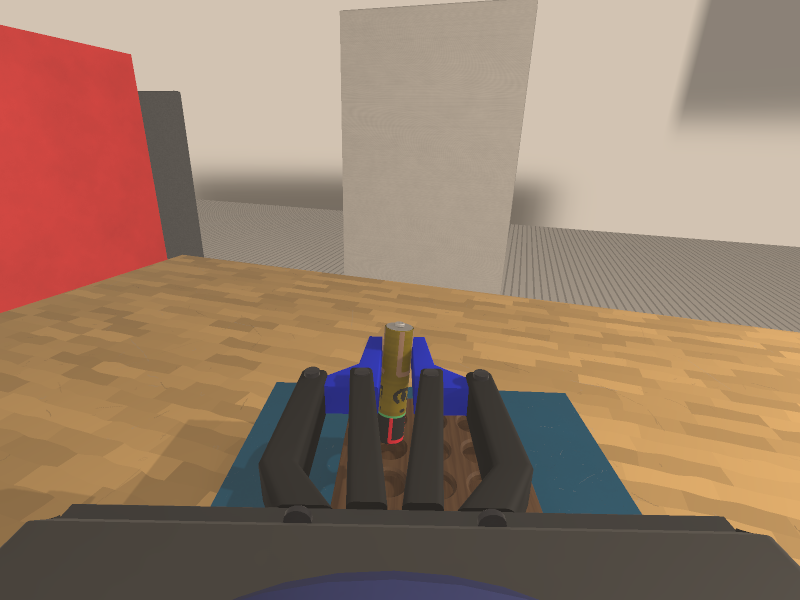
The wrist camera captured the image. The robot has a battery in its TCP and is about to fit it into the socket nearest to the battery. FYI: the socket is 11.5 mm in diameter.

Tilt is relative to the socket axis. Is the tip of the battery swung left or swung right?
It's swung left.
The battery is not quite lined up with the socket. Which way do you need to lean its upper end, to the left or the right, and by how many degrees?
To the left, 3.3°
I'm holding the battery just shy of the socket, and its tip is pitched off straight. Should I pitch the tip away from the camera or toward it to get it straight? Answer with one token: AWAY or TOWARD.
AWAY
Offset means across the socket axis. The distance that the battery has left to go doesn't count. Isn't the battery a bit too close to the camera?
No
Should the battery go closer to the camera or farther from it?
Closer
